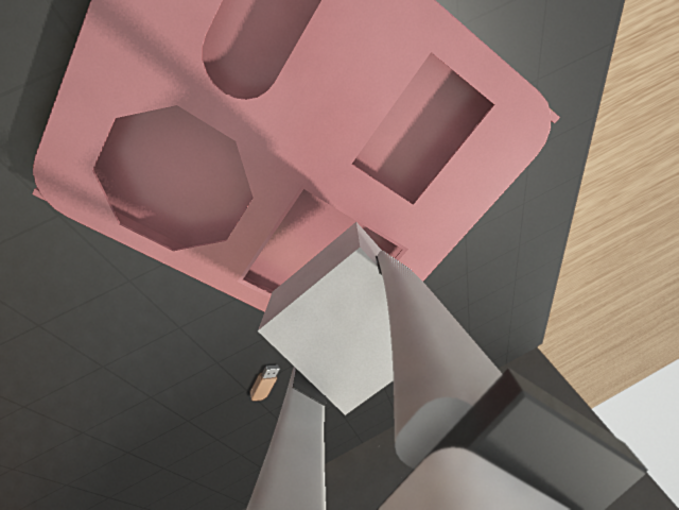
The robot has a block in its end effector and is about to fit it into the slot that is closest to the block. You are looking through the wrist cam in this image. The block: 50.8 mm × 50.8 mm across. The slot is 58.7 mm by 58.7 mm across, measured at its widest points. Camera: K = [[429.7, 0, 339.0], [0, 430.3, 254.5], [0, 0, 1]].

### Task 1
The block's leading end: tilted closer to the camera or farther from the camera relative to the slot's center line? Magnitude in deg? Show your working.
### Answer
If it were straight, the block would be seen about 36° from end-on
It's seen about 24° from end-on
Its tail end leans 36 - 24 = 12° closer to the camera, so its leading end points farther from the camera
Answer: 12° farther
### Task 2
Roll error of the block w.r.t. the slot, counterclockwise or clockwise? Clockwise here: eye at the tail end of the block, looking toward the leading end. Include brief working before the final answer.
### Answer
Across its leading end, its midline runs from (309, 329) to (392, 262)
Matched to the slot, that would run from (319, 337) to (382, 253)
So it's rolled about 15° clockwise
Answer: clockwise
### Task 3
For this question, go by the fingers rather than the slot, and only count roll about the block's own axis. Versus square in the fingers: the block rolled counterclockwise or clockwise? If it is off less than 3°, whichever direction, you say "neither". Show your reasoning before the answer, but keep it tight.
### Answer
Across its leading end, its midline runs from (309, 329) to (392, 262)
Square in the fingers, that would run from (319, 337) to (382, 253)
So it's rolled about 15° clockwise
Answer: clockwise
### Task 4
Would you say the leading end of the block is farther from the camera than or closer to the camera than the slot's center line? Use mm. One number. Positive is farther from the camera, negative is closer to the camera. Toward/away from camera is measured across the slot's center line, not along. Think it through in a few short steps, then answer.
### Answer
Leading end at (349, 296), slot at (322, 265)
Gap along the axis ≈ 23.5 mm
Pushed straight in, it lands at (346, 269)
Its miss has a component of 6.7 px farther from the camera
Scale that way ≈ 1.67 px/mm
Offset = 6.7 / 1.67 = 4.0 mm
Answer: 4.0
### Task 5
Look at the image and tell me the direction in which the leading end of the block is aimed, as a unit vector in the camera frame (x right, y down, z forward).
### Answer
[0.00, -0.32, 0.95]
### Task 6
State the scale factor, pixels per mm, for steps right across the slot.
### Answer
2.0
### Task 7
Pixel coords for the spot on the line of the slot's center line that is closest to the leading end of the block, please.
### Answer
(323, 292)
